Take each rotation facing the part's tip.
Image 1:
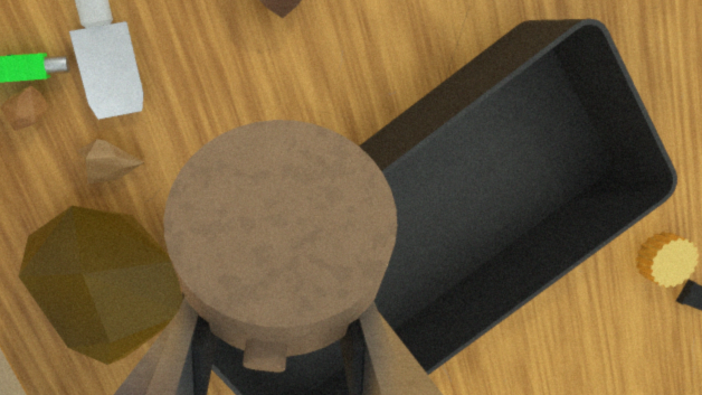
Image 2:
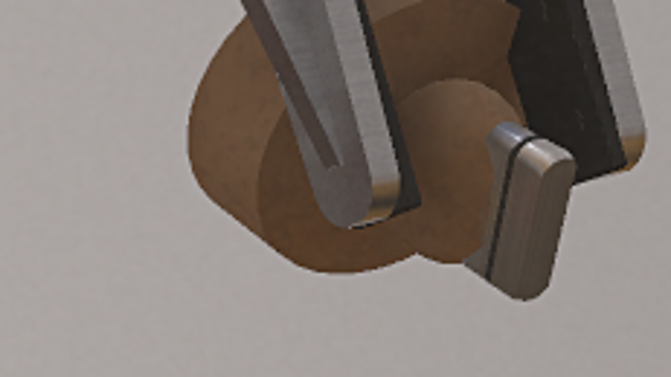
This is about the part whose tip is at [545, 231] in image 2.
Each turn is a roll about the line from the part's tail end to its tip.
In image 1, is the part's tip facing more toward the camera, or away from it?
away

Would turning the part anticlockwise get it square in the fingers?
no

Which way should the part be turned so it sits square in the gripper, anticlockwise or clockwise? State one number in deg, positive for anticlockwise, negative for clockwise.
-7
